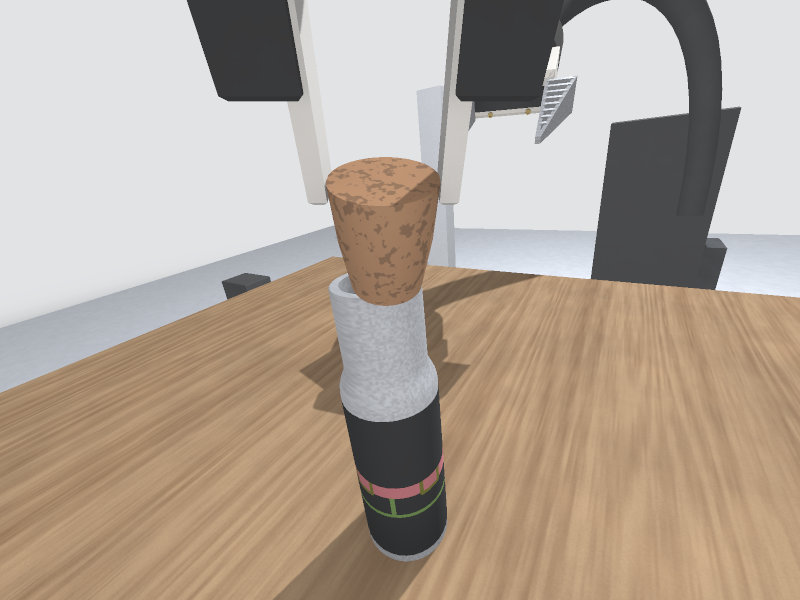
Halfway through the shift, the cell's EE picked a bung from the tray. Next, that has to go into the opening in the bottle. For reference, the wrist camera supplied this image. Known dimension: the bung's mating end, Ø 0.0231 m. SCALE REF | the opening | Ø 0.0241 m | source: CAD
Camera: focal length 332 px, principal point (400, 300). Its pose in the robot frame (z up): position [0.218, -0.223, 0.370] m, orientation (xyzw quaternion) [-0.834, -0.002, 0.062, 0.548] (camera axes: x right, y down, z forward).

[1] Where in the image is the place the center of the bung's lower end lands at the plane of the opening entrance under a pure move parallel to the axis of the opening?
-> (389, 298)
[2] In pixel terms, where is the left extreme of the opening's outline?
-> (338, 284)
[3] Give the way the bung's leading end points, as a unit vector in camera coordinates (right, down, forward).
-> [0.00, 0.73, 0.69]
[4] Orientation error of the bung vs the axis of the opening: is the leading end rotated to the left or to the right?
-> left
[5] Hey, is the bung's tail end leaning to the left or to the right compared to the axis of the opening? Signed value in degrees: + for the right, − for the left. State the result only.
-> 3
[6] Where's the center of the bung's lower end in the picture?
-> (387, 281)
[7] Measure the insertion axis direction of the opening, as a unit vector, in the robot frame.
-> [0.00, 0.00, -1.00]
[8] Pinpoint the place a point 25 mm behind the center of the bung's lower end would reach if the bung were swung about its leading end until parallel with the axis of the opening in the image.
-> (375, 185)
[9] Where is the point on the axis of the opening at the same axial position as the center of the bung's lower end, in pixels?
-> (372, 265)
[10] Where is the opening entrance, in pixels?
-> (374, 280)
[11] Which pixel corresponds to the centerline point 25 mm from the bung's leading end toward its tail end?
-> (384, 195)
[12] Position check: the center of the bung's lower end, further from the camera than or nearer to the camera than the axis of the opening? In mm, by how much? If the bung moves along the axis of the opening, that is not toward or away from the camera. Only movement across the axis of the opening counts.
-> nearer, 17.1 mm
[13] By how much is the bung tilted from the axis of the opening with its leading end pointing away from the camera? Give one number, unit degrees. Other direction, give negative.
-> 21
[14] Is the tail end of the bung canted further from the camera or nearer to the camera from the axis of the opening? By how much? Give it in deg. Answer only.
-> nearer, 21°
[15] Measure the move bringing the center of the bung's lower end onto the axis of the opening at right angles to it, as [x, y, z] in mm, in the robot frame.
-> [-6.4, 16.2, 0.0]
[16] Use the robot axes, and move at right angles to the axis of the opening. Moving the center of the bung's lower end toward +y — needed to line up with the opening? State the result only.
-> yes
